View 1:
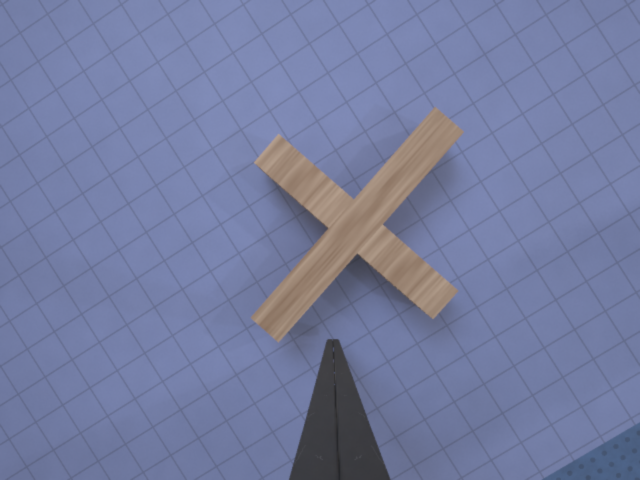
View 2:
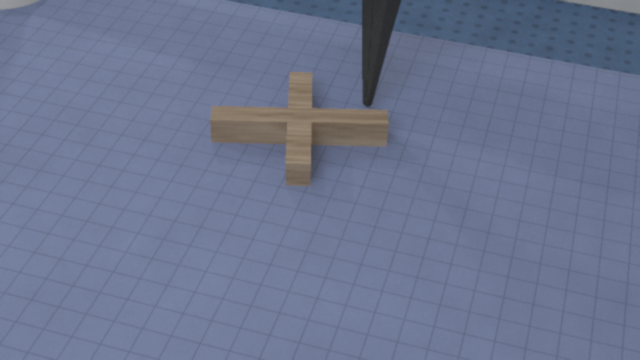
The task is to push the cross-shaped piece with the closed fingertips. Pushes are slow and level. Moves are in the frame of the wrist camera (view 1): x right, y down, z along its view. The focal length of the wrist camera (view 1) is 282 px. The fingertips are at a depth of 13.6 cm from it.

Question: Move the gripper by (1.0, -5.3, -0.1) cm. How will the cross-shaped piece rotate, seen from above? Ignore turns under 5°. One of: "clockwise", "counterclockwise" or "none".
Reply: none

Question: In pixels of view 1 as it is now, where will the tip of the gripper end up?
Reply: (354, 231)

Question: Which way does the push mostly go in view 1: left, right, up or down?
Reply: up

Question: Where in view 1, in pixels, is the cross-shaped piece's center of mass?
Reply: (353, 226)

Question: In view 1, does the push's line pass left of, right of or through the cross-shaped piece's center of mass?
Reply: Through it

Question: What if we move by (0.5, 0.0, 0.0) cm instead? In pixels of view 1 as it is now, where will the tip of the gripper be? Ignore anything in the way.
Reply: (342, 342)
